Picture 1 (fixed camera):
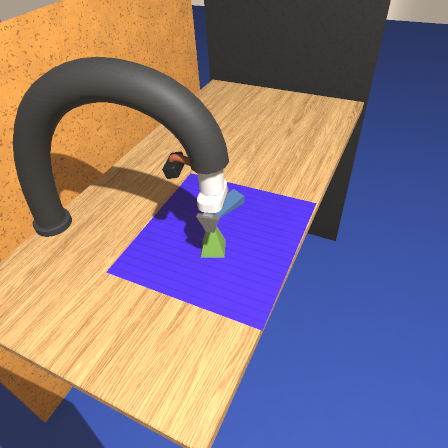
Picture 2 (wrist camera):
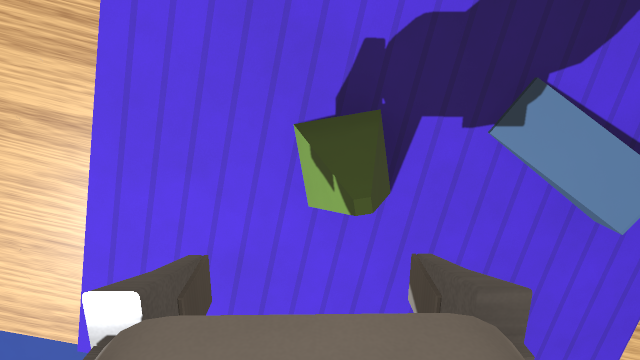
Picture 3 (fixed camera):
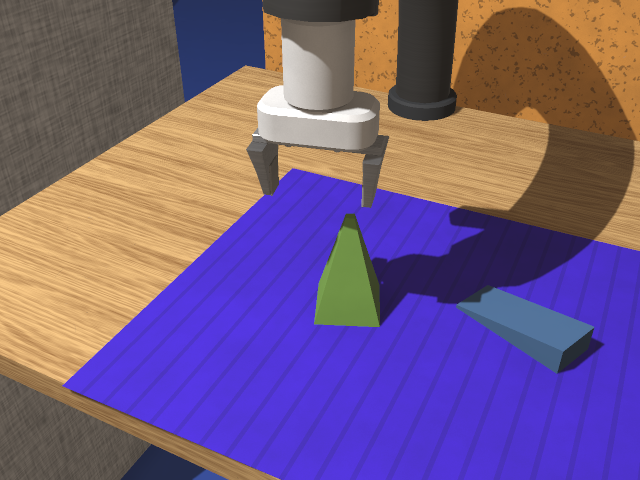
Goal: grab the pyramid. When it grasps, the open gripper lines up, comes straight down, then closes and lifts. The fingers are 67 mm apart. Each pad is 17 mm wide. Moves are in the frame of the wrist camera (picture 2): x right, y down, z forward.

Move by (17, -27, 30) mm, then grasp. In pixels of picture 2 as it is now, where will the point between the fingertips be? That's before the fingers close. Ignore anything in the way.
(354, 195)

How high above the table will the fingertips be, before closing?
80 mm

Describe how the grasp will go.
It's held firmly, and lifts cleanly.

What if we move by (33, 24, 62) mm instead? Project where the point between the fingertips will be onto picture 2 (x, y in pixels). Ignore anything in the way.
(379, 291)

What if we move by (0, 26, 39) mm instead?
(312, 312)

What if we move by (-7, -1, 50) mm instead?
(297, 248)

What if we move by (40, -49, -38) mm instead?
(476, 111)

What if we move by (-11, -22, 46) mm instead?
(290, 203)

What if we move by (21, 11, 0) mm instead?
(372, 310)

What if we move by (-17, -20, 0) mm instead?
(261, 216)
